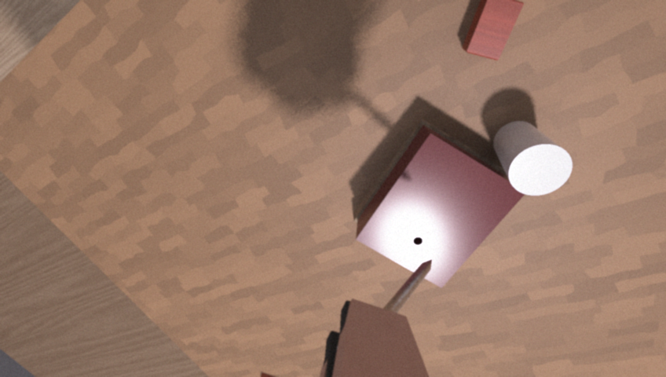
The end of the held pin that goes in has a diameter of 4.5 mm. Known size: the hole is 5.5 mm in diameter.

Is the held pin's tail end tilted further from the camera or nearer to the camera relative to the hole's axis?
nearer
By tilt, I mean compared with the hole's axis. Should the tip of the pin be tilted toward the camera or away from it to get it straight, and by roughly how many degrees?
Toward the camera, 12.4°
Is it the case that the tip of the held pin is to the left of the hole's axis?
no
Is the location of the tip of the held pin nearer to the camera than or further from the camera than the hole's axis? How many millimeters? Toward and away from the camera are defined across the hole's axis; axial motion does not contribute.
12 mm nearer
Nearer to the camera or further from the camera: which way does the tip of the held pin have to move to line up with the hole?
further
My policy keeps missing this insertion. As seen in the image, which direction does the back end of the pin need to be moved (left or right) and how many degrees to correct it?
Right, 26.9 degrees
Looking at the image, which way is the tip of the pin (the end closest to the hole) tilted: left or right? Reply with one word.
right
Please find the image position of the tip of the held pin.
(431, 259)
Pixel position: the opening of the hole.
(418, 241)
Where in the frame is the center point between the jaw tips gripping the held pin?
(365, 329)
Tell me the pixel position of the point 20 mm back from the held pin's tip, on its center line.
(413, 282)
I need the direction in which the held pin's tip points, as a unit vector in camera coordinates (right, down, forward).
[0.58, -0.25, 0.78]
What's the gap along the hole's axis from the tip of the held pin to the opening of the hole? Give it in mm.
39 mm
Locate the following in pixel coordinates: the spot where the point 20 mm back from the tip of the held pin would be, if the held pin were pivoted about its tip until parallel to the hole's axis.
(440, 289)
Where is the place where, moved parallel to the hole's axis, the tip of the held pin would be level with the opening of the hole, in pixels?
(419, 219)
